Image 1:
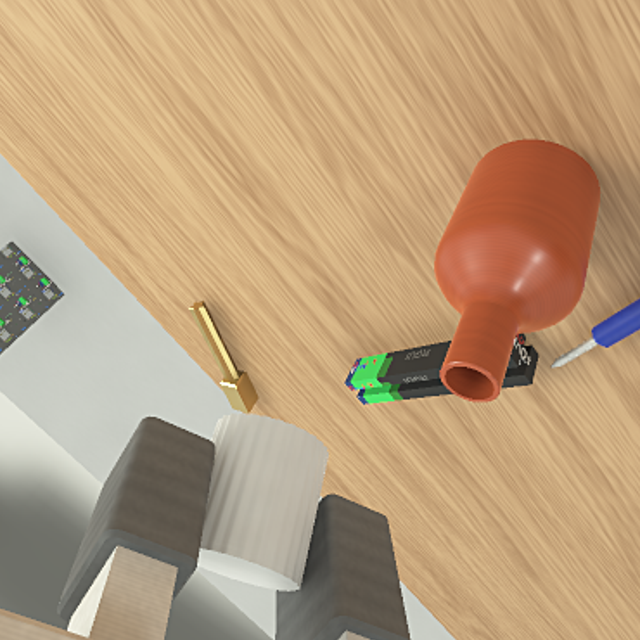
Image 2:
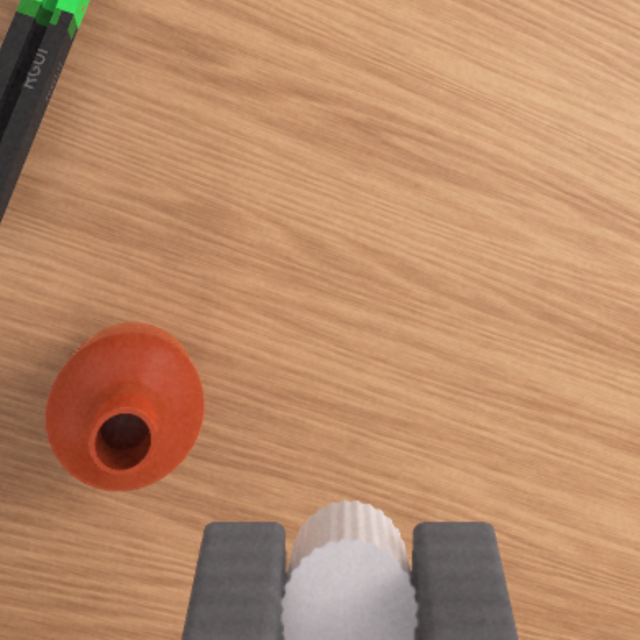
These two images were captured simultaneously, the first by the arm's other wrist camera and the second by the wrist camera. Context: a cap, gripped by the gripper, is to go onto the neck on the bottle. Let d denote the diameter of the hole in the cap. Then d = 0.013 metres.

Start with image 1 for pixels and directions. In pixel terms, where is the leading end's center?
(272, 440)

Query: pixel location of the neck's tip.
(469, 383)

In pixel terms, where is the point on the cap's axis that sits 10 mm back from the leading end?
(251, 513)

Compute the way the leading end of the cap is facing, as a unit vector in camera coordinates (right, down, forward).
[0.25, -0.75, 0.62]

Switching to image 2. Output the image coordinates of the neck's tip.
(123, 441)

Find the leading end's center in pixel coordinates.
(348, 562)

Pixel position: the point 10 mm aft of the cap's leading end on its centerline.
(349, 590)

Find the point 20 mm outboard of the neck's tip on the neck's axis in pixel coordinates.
(120, 467)

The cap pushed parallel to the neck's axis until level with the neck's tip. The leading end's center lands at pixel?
(295, 487)

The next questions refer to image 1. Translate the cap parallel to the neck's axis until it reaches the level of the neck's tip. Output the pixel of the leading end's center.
(374, 262)

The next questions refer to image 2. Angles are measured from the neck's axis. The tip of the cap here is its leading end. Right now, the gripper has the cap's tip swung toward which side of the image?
Right

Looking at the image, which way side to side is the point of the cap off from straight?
Right

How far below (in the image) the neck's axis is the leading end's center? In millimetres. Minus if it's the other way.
10

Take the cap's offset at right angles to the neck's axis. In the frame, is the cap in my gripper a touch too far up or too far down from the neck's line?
down

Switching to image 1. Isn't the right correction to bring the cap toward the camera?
No

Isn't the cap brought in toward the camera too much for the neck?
Yes
